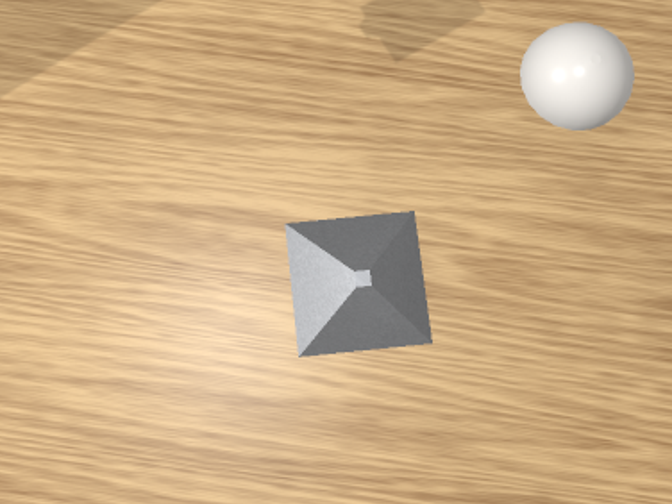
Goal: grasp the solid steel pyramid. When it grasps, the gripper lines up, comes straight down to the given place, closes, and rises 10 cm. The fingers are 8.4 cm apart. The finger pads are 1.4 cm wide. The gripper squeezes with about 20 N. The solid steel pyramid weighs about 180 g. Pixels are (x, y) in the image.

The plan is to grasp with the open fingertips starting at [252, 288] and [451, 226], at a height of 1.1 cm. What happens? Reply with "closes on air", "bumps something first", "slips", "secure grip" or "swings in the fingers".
slips
